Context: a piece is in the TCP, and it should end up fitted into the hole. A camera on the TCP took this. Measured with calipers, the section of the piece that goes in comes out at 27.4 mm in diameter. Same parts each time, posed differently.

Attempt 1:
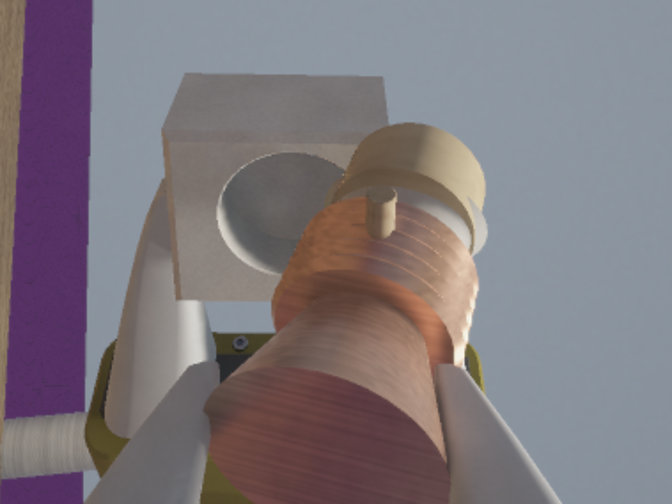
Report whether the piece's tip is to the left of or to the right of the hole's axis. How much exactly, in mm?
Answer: 26.1 mm right
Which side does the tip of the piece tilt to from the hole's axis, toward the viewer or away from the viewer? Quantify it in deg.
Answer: 4° toward
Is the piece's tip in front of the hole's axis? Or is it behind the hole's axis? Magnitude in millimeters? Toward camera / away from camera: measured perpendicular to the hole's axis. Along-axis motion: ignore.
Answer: 11.9 mm in front

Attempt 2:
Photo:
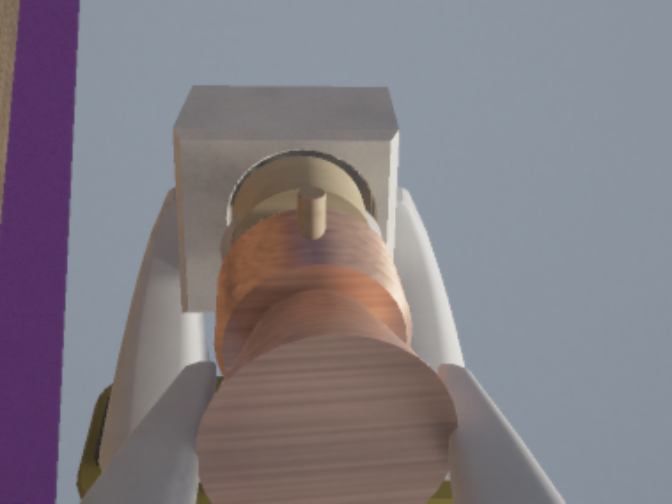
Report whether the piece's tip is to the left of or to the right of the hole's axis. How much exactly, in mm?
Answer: 1.0 mm left
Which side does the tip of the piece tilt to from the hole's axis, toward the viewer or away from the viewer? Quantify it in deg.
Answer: 0°
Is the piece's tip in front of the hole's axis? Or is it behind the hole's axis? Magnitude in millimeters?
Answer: 2.7 mm in front

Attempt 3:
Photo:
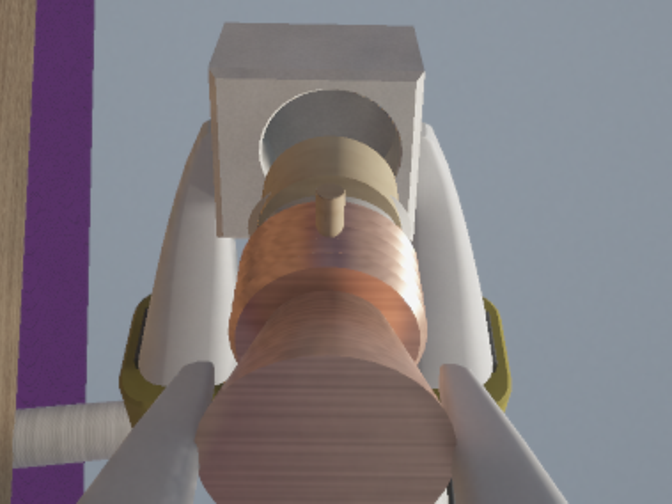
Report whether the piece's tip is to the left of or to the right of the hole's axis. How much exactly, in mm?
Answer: 0.0 mm
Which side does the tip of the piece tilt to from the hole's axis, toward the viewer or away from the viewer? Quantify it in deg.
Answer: 0°
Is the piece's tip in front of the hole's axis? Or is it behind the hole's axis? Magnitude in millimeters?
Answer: 0.0 mm

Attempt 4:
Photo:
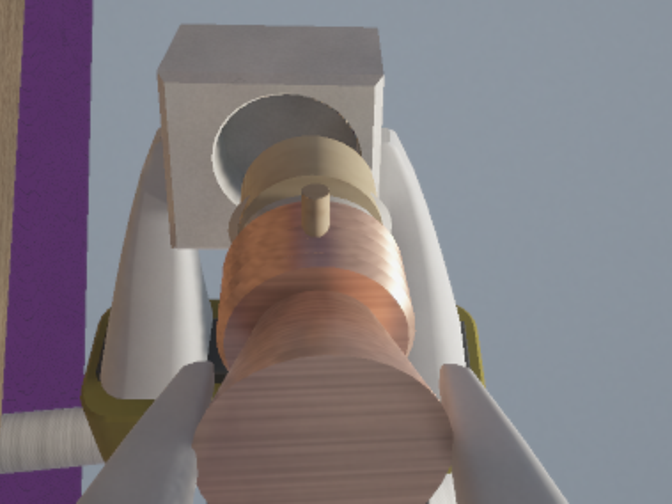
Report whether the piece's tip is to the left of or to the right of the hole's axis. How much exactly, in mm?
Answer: 5.0 mm right
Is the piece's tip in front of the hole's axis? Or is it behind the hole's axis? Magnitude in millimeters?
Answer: 1.8 mm behind

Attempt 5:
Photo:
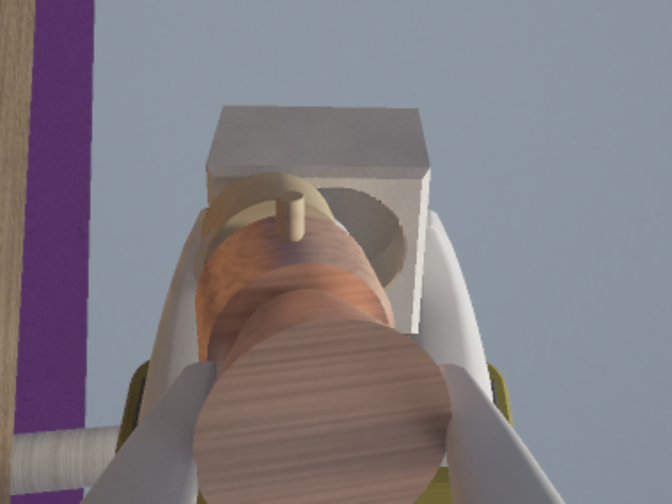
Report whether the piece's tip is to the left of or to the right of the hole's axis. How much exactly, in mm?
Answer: 14.2 mm left
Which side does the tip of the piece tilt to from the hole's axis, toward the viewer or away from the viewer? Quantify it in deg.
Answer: 11° away
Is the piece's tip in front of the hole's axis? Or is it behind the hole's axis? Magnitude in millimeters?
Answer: 6.1 mm in front

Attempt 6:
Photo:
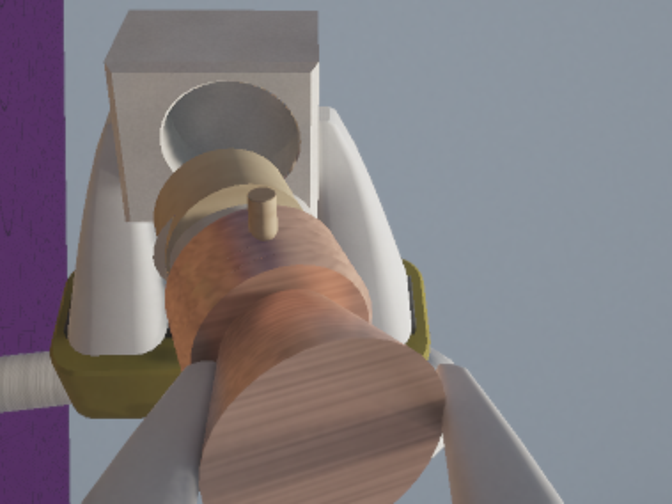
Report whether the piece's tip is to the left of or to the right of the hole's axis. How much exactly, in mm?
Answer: 0.1 mm right
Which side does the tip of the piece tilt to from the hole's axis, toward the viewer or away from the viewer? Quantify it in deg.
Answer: 10° away
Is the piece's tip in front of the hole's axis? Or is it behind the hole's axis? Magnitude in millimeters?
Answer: 0.2 mm behind

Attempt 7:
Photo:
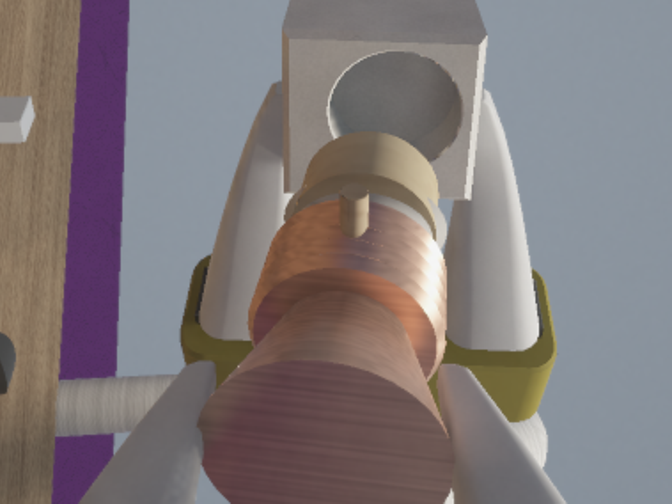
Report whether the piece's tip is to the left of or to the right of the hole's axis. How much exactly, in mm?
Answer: 5.6 mm left
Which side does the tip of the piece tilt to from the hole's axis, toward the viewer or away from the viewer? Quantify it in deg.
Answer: 1° toward
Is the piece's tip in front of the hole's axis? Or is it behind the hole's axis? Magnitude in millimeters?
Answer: 2.2 mm behind

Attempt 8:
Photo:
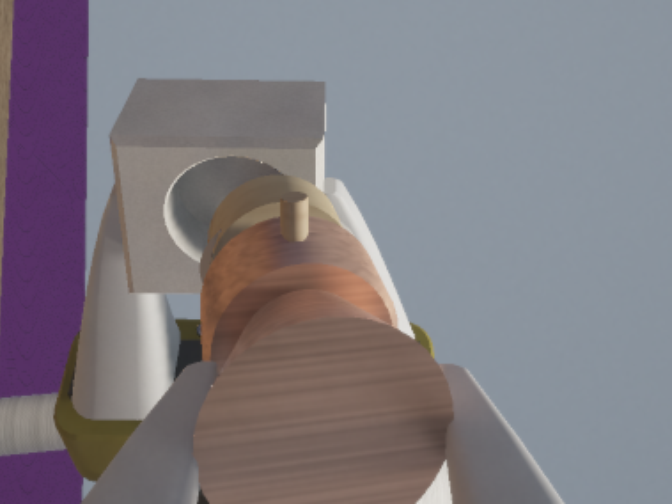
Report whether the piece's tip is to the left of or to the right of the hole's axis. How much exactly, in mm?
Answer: 9.0 mm right
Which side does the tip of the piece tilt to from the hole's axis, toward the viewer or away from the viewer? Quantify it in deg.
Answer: 15° away
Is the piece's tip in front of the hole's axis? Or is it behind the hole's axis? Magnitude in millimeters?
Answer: 7.1 mm in front
